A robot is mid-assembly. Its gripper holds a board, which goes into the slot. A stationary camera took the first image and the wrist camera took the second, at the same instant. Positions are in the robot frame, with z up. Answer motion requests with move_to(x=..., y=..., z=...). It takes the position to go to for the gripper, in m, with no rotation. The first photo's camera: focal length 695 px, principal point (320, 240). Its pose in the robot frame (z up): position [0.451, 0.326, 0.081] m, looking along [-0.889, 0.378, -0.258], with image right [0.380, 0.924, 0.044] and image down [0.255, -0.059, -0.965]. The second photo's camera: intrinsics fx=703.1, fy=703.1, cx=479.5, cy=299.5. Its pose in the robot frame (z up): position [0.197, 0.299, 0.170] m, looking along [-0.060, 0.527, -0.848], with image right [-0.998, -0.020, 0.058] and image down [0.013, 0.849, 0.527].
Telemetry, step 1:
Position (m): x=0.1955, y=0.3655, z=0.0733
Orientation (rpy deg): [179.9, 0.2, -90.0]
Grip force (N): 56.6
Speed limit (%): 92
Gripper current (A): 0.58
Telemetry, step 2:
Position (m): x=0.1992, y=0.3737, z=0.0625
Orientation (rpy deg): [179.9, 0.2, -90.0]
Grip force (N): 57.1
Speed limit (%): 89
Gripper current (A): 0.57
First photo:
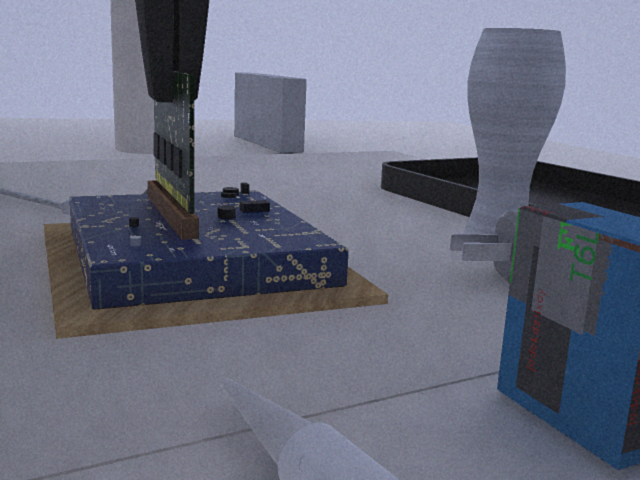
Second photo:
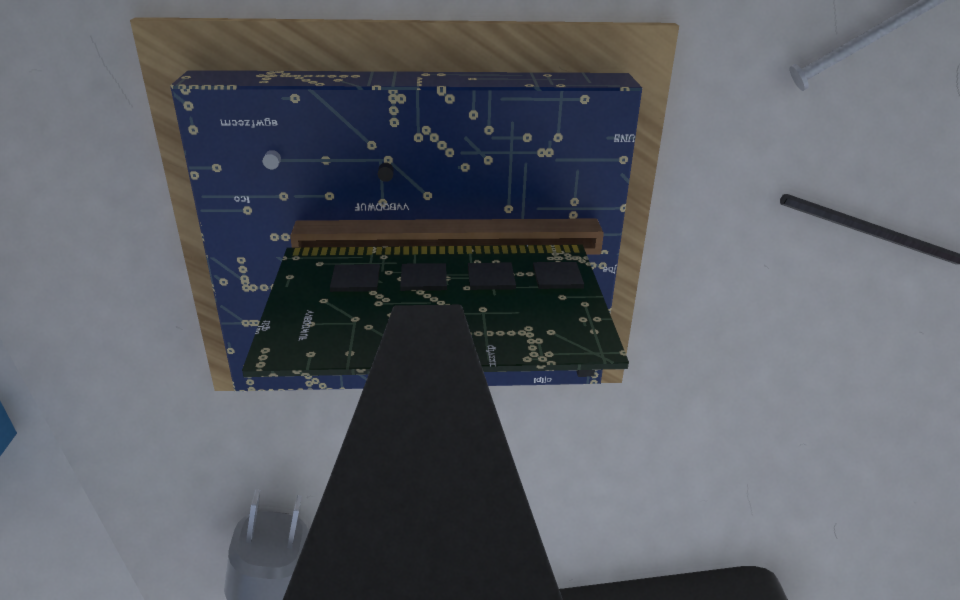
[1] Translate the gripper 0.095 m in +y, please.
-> move_to(x=0.1992, y=0.4687, z=0.0625)
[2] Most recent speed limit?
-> 89%
